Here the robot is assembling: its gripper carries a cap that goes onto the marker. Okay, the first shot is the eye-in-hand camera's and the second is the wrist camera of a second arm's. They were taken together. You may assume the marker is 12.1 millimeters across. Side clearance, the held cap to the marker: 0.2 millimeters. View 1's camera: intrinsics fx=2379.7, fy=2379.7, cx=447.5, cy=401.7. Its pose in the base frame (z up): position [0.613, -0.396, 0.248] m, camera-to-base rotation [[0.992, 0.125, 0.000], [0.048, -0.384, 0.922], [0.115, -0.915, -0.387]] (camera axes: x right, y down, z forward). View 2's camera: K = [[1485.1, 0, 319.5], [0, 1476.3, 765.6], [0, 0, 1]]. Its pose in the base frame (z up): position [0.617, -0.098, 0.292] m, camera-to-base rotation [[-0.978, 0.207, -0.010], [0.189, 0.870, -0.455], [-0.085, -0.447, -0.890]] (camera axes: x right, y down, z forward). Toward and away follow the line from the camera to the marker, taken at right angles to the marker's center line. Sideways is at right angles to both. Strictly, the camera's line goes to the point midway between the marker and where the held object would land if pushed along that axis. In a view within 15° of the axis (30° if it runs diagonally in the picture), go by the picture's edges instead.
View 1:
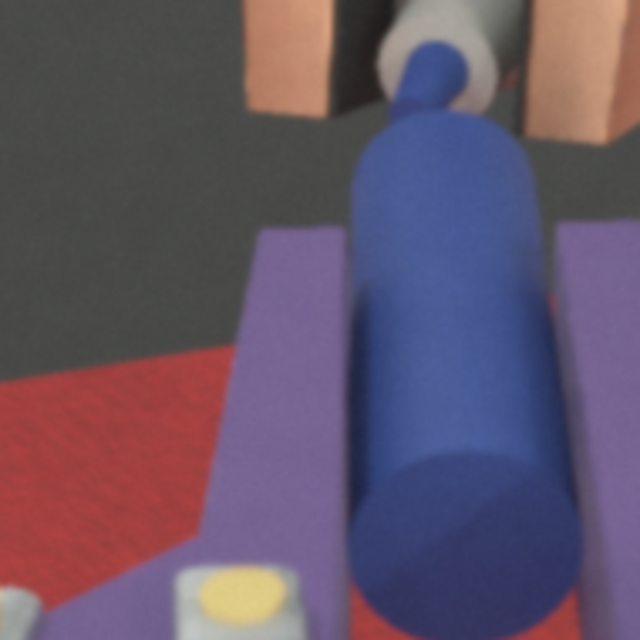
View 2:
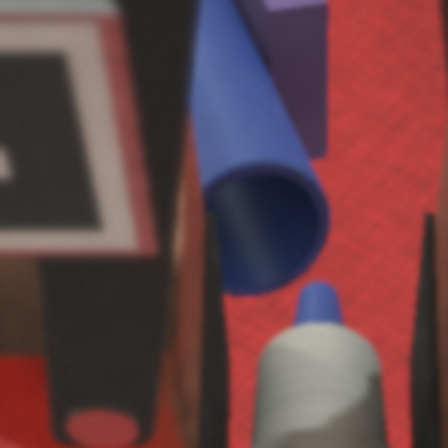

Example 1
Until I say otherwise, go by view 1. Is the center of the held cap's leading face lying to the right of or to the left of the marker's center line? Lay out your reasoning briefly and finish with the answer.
Leading end at (443, 192), marker at (408, 116)
Gap along the axis ≈ 11.7 mm
Pushed straight on, it lands at (475, 136)
Its miss has a component of 67.0 px to the right
Scale that way ≈ 11.62 px/mm
Offset = 67.0 / 11.62 = 5.8 mm
Answer: right
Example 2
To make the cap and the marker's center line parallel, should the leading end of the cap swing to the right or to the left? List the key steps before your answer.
Leading end at (443, 192)
50 mm back along its center line: (464, 531)
If it were straight, that would be at (261, 514)
The difference has a component of 181.4 px to the right
At about 15.58 px/mm, that's 181.4 / 15.58 = 11.6 mm
Its tail end leans asin(11.6 / 50) = 13° that way, so its leading end points to the left
Answer: right
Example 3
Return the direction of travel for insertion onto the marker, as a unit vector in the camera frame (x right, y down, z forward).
[0.23, -0.49, 0.84]
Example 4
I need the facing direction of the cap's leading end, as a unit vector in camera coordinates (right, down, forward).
[-0.03, -0.51, 0.86]
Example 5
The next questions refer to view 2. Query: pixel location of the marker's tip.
(318, 297)
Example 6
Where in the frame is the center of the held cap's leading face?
(257, 232)
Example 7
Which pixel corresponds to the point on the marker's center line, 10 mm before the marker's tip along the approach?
(317, 231)
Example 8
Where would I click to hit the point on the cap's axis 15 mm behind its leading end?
(221, 148)
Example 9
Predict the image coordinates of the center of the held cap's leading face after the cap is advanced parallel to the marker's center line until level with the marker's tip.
(254, 309)
